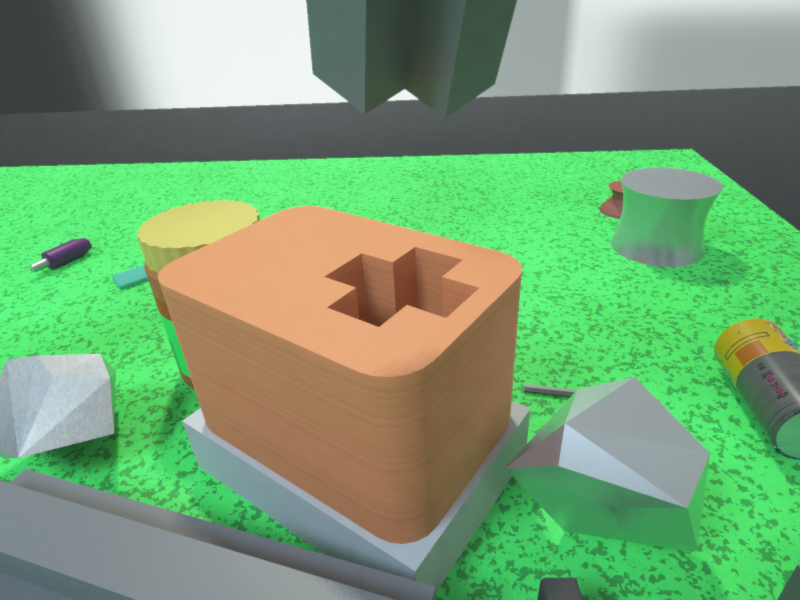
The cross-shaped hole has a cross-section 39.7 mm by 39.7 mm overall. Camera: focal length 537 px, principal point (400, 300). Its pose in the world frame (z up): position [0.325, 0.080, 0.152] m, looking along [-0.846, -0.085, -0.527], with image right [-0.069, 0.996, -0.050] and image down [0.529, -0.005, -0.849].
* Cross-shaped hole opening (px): (399, 282)
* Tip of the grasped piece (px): (404, 54)
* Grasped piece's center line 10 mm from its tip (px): (408, 10)
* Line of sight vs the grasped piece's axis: 54°
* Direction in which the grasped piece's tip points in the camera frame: [-0.07, 0.49, 0.87]
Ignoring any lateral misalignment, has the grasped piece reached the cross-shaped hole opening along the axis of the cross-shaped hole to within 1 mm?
No
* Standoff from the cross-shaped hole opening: 56 mm
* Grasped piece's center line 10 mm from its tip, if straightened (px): (402, 2)
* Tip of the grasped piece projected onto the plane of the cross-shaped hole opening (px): (413, 275)
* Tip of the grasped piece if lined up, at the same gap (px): (386, 57)
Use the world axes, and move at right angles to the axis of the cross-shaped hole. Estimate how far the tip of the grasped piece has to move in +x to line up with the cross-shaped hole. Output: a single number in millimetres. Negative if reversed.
+3
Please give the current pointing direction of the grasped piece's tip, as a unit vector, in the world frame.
[-0.47, -0.14, -0.87]
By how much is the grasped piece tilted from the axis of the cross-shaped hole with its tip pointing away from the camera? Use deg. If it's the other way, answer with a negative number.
+29
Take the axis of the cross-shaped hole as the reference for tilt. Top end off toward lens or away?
toward
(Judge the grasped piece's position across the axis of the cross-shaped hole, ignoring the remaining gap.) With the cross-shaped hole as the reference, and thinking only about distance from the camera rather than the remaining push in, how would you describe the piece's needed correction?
Closer to the camera
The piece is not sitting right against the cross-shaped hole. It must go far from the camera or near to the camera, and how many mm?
Near to the camera, by 3 mm.
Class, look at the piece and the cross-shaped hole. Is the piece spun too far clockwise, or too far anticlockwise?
clockwise
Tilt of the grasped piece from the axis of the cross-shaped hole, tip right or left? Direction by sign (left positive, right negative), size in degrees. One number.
+6
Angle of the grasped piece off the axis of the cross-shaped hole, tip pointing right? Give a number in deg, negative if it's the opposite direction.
-6
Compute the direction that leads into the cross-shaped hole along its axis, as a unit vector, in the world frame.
[0.00, 0.00, -1.00]
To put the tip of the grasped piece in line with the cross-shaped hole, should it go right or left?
Left
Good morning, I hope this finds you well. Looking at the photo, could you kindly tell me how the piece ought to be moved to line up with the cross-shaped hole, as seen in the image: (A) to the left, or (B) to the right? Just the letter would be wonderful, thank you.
A
